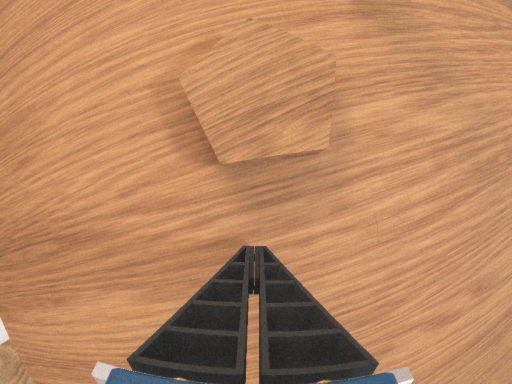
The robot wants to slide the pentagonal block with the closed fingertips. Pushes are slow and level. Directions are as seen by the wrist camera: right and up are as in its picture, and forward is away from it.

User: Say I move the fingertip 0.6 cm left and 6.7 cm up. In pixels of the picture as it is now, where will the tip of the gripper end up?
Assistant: [242, 124]

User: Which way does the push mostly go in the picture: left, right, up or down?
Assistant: up

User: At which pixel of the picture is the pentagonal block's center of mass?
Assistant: [262, 93]

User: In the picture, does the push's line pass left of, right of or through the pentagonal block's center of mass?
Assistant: Left of it

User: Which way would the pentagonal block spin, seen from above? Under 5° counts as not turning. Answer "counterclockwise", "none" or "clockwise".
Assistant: clockwise

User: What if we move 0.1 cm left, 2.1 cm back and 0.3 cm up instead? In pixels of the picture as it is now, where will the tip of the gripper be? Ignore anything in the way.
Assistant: [252, 258]

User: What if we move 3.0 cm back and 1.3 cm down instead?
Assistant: [254, 299]

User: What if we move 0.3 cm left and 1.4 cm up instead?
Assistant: [249, 227]

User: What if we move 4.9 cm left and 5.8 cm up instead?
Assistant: [164, 143]
